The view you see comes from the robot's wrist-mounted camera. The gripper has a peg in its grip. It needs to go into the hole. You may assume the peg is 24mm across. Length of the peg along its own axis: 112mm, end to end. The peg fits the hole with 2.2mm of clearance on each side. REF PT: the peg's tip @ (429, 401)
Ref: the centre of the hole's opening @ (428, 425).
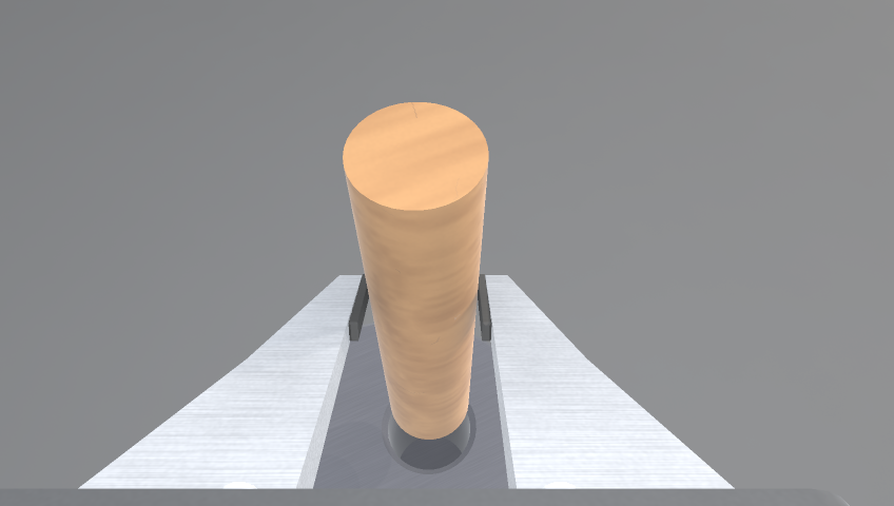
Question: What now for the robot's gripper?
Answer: It's lined up and straight, so guide it straight in.
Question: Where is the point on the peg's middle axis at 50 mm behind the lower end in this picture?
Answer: (425, 326)
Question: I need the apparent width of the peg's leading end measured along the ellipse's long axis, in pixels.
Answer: 78 px
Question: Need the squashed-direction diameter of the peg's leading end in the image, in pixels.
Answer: 74 px
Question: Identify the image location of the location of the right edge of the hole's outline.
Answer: (470, 422)
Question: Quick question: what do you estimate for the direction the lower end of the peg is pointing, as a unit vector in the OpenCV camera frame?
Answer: [0.00, 0.56, 0.83]
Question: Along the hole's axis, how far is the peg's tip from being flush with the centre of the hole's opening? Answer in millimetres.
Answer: 25.4 mm
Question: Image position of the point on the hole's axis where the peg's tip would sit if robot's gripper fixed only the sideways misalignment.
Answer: (427, 398)
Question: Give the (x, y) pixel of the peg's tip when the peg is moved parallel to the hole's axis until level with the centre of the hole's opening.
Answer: (431, 428)
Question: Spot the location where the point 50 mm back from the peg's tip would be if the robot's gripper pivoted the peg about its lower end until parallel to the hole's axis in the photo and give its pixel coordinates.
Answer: (424, 326)
